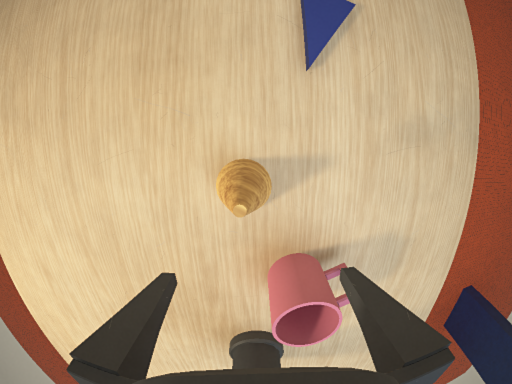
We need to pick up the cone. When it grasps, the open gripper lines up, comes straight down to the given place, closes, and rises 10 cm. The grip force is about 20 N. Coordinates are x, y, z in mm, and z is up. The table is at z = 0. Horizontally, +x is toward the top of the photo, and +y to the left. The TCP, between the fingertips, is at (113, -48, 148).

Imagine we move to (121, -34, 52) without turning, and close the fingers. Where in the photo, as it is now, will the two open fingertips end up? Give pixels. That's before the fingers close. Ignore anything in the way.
(193, 202) and (289, 199)

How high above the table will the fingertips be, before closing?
52 mm

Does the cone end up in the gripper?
Yes

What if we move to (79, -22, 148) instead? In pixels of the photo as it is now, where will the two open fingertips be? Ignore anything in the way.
(148, 316) and (286, 321)

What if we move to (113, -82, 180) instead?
(238, 330) and (424, 301)

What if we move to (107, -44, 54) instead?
(204, 218) and (299, 216)

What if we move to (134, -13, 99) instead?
(146, 206) and (267, 203)

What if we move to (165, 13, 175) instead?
(29, 197) and (198, 192)

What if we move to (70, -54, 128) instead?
(204, 310) and (328, 305)

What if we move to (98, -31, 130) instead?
(163, 278) and (299, 278)

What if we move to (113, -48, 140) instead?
(180, 269) and (335, 264)
